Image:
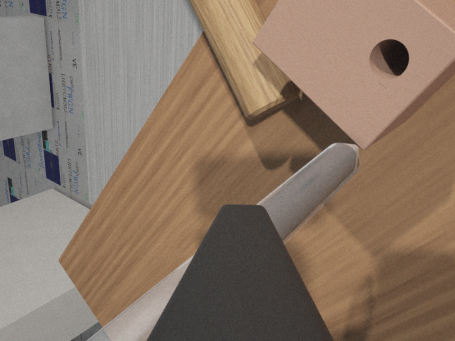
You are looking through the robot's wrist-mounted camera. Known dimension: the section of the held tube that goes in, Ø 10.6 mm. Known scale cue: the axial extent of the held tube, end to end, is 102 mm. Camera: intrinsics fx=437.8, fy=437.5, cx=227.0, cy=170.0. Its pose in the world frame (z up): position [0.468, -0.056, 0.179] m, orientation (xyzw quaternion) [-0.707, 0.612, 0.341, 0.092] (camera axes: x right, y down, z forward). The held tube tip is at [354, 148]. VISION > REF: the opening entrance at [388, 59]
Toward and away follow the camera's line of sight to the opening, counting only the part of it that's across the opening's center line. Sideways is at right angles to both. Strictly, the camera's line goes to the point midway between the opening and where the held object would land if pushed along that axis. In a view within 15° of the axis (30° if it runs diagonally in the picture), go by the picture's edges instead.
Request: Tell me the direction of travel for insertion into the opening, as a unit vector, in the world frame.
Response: [0.00, 0.00, -1.00]
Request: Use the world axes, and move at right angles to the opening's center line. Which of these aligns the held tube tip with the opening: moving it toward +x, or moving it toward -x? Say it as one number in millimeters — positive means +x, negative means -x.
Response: 25.4
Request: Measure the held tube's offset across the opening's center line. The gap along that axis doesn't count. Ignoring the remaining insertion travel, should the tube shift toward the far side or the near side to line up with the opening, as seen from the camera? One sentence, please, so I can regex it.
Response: It should shift toward the near side.
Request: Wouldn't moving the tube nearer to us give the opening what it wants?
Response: Yes
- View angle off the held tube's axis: 30.6°
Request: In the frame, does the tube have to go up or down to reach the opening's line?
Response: It has to go up in the frame.
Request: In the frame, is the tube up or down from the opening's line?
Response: It's down from the line in the frame.
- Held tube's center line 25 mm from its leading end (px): [316, 182]
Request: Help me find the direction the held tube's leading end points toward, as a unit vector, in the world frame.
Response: [0.11, 0.00, -0.99]
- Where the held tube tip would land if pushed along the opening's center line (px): [365, 141]
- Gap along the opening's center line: 9.3 mm
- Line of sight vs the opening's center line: 17.9°
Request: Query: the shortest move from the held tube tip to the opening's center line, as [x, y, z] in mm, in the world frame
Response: [25.4, -3.3, 0.0]
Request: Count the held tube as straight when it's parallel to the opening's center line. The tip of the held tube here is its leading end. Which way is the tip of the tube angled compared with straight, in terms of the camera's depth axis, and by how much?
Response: Toward the camera, 3.6°
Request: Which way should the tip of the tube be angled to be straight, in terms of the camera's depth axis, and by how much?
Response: Away from the camera, 3.6°
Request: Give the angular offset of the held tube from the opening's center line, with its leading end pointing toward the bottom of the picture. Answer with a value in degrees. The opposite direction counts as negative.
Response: -5.0
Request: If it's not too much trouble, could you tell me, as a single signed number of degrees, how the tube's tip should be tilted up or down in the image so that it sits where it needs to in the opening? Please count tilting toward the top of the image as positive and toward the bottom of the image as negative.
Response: -5.0°
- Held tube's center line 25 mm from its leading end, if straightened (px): [317, 173]
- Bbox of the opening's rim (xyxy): [369, 39, 409, 79]
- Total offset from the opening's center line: 25.6 mm
